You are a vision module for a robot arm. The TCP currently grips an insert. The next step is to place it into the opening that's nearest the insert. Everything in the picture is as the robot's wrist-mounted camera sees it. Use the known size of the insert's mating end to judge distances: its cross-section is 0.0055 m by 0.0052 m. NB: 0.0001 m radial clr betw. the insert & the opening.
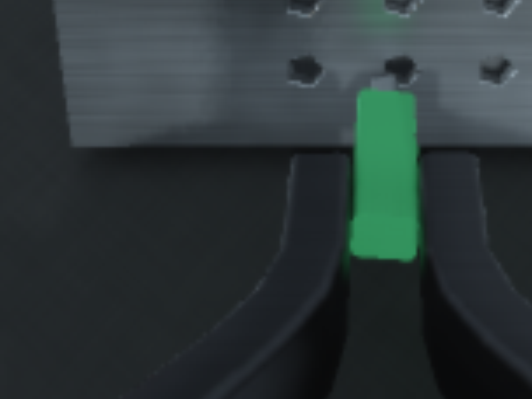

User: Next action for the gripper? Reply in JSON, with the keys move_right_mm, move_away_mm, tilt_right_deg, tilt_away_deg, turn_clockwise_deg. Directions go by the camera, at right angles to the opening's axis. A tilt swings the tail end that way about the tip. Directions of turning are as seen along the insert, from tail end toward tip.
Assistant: {"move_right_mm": 2.4, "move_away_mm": -1.7, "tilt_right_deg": 0, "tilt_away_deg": 10, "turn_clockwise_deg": -5}
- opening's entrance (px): (400, 71)
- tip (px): (385, 90)
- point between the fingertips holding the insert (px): (384, 190)
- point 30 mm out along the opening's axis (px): (404, 194)
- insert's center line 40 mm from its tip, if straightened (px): (386, 273)
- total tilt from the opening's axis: 10°
